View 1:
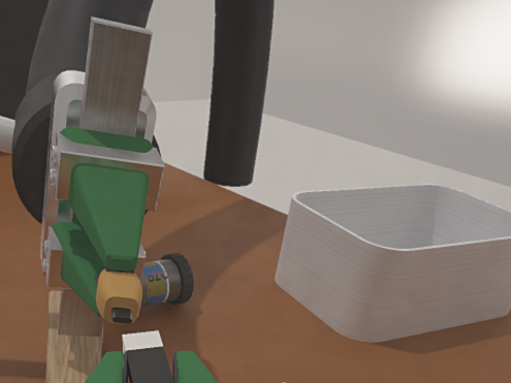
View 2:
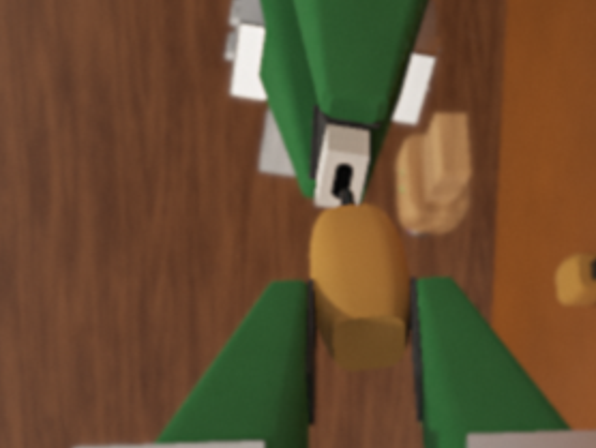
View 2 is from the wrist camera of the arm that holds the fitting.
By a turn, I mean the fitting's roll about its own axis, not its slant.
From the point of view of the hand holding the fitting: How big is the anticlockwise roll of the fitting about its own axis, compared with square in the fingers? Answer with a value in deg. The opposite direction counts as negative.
0
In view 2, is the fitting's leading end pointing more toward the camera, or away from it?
Away
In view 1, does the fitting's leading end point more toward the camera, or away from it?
Toward
